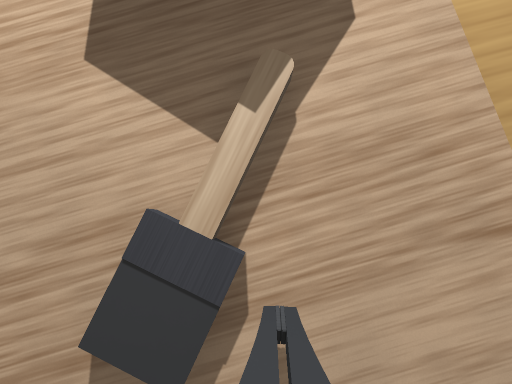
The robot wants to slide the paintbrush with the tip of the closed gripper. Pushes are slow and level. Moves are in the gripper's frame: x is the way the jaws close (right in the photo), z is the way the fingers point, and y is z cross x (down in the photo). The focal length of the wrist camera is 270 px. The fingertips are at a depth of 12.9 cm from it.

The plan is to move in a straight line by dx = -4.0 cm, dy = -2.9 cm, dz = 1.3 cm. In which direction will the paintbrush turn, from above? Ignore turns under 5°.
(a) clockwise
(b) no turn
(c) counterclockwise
b

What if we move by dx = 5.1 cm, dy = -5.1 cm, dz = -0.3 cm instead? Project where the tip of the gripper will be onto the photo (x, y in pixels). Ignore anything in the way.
[412, 220]
